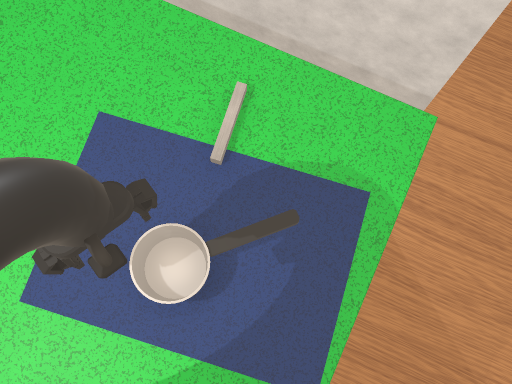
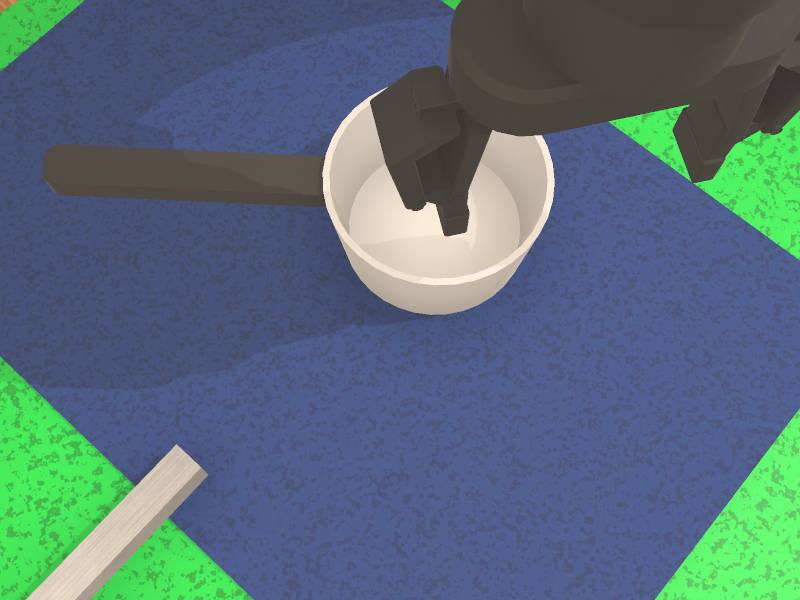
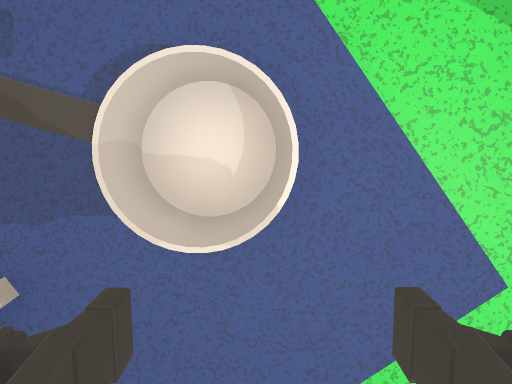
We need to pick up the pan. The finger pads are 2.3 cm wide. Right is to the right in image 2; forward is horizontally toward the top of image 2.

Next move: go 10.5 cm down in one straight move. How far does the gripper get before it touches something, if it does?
About 9.1 cm
